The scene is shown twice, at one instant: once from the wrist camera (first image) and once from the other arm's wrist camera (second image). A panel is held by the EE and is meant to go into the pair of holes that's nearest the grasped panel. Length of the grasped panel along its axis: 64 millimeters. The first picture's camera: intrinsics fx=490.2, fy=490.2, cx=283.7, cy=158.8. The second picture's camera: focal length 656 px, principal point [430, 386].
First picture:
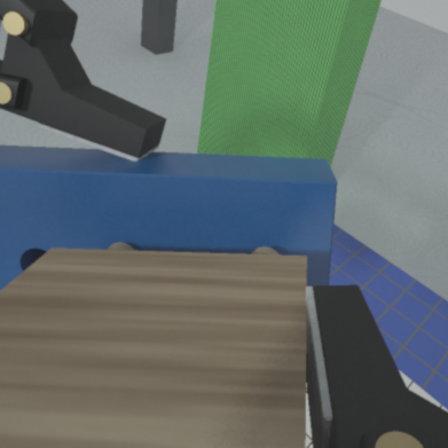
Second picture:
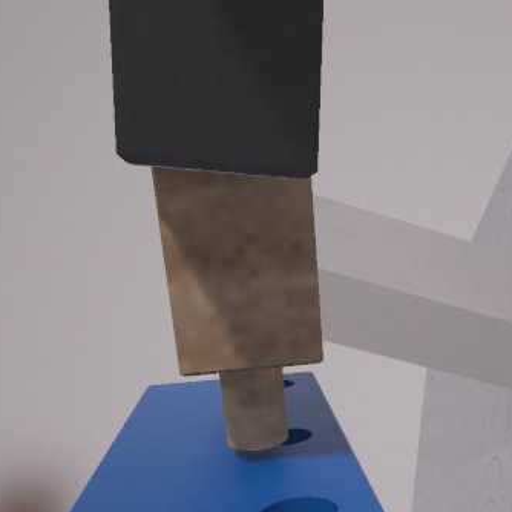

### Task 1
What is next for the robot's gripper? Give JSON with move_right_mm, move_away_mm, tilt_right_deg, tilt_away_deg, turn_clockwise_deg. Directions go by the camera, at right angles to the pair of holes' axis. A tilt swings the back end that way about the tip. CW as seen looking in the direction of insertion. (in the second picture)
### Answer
{"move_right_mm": 3.5, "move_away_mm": 5.5, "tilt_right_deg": 0, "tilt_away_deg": 5, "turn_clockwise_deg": 2}

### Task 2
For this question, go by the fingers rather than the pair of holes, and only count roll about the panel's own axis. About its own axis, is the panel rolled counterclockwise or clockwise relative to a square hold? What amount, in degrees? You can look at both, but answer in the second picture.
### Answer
0.5° clockwise
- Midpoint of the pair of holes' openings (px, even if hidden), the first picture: [220, 269]
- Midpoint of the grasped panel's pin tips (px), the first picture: [193, 258]
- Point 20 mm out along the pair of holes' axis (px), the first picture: [210, 323]
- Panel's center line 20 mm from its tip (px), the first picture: [166, 310]
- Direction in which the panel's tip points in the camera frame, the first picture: [0.05, -0.24, 0.97]
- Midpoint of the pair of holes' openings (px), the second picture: [277, 406]
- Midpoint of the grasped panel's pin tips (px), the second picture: [250, 402]
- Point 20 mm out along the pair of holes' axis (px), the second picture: [264, 266]
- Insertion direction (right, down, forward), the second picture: [0.03, 0.97, 0.23]
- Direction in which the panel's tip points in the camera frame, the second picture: [0.01, 0.95, 0.31]
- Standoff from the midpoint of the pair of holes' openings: 2 mm
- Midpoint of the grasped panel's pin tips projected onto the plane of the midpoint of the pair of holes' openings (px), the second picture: [252, 419]
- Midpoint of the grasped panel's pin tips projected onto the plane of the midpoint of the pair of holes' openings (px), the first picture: [195, 253]
